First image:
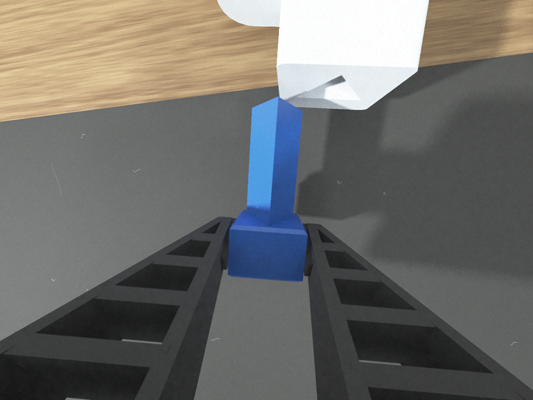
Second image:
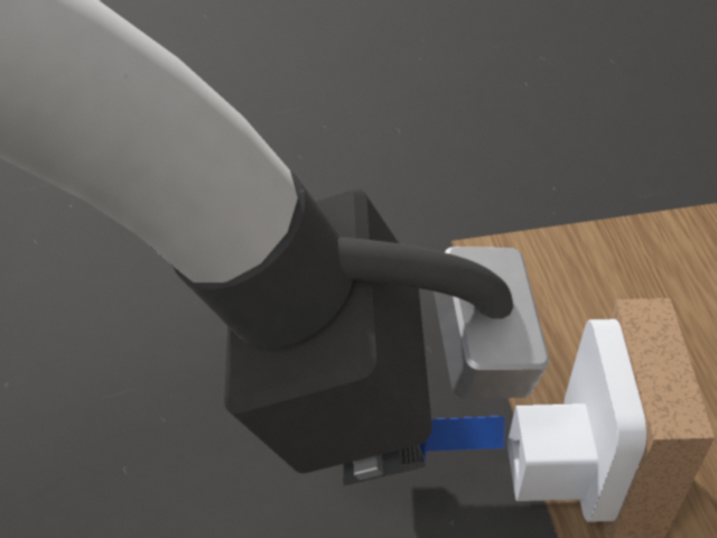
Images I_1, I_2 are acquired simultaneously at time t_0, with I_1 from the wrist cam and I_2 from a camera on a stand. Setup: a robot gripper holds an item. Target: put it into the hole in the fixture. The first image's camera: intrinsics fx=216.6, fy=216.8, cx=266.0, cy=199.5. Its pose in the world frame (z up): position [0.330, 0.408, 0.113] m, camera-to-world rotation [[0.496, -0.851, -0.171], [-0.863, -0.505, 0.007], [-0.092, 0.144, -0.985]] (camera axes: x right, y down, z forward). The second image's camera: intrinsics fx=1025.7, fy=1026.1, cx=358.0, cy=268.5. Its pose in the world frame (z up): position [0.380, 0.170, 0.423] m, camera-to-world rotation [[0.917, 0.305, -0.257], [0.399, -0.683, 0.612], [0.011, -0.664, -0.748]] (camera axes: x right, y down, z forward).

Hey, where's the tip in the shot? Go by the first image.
(277, 105)
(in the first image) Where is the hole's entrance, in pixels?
(331, 92)
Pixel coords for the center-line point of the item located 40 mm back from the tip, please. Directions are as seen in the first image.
(268, 237)
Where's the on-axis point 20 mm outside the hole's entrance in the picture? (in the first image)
(323, 166)
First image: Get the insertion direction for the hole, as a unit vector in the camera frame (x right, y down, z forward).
[0.07, -0.99, -0.15]
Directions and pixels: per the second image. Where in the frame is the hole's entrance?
(516, 453)
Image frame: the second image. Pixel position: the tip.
(502, 426)
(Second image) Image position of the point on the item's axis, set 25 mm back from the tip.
(444, 429)
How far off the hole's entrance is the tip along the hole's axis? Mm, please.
4 mm
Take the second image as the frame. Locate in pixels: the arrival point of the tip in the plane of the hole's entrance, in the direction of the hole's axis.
(511, 426)
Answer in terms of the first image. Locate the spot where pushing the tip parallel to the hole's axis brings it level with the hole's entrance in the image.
(278, 92)
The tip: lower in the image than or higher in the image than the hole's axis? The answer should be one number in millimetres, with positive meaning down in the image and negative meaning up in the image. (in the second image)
-11
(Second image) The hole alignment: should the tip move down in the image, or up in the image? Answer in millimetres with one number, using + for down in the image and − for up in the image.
11
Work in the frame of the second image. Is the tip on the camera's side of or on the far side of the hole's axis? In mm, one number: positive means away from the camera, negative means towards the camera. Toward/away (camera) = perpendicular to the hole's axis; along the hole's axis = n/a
9
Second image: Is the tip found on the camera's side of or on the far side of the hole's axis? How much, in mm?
far side, 9 mm
